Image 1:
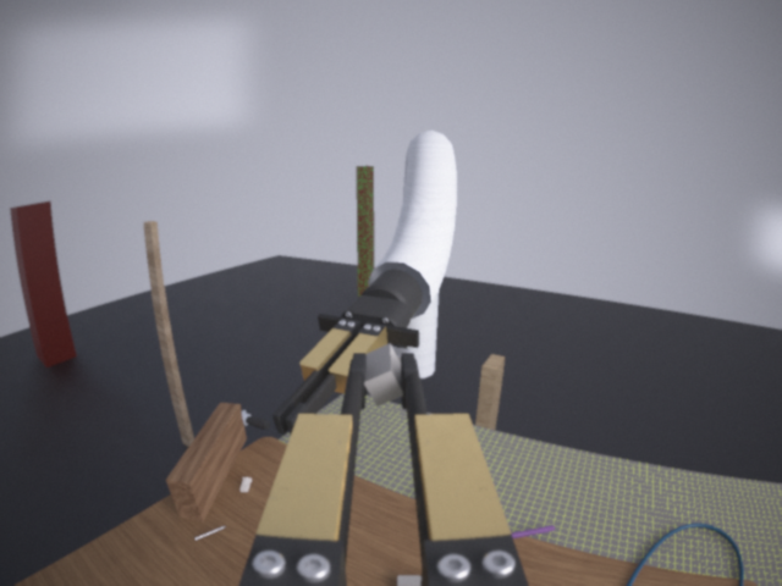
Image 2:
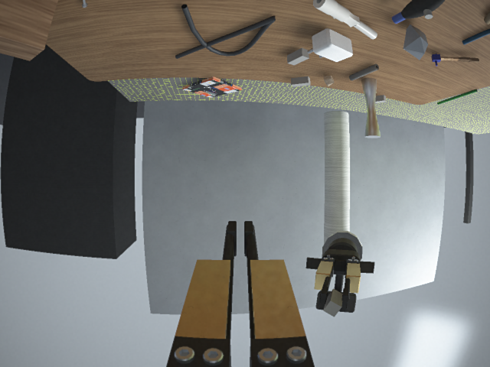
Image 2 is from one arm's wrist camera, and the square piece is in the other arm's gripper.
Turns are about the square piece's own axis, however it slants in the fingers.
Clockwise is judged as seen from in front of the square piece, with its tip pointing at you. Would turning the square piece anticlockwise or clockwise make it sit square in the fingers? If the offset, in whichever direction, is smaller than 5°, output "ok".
Anticlockwise

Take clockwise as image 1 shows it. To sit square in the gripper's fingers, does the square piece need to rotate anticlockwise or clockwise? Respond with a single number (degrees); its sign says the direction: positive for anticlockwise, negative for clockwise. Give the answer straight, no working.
-26

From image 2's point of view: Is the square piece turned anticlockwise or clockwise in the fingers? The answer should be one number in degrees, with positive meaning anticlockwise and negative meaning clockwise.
-26

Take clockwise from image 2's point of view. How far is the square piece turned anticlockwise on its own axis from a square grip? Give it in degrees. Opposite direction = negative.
-26
